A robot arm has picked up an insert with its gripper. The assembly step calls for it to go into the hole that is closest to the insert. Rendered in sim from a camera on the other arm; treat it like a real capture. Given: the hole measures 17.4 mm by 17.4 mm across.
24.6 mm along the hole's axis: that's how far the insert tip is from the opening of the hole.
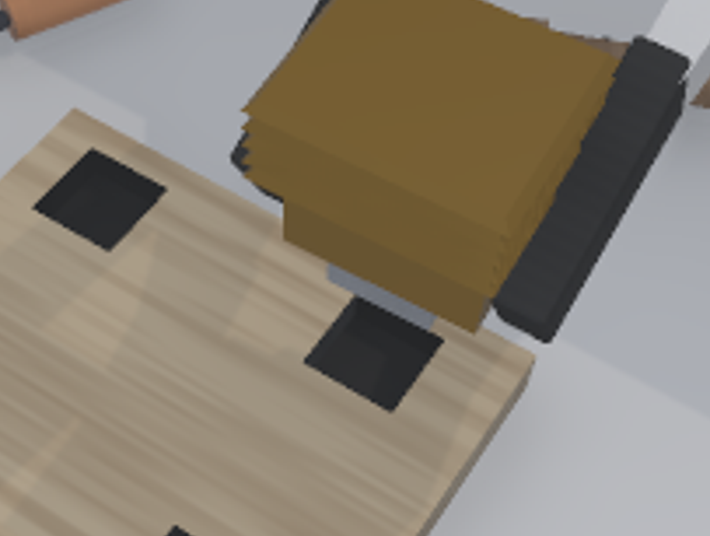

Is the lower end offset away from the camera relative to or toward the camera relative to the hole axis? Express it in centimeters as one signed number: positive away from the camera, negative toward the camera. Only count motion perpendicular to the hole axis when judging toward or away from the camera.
-0.1
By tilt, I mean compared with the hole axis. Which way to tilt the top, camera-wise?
Away from the camera.
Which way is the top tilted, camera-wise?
Toward the camera.
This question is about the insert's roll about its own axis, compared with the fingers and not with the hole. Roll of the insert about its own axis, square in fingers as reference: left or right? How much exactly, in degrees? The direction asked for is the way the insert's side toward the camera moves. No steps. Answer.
right, 3 degrees
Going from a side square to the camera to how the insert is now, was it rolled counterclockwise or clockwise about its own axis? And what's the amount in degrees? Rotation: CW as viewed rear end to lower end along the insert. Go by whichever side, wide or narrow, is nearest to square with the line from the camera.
clockwise, 20 degrees
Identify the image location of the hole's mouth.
(374, 350)
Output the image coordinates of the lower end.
(403, 267)
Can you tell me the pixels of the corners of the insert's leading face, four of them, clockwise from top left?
(382, 207), (476, 252), (426, 330), (330, 282)
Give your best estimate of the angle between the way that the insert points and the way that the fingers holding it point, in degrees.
63 degrees
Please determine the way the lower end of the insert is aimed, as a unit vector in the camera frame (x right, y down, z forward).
[-0.02, 0.50, 0.86]
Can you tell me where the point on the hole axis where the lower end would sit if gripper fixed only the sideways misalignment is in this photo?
(387, 261)
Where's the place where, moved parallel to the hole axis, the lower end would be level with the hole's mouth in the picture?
(388, 356)
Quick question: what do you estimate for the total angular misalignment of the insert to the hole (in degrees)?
2 degrees
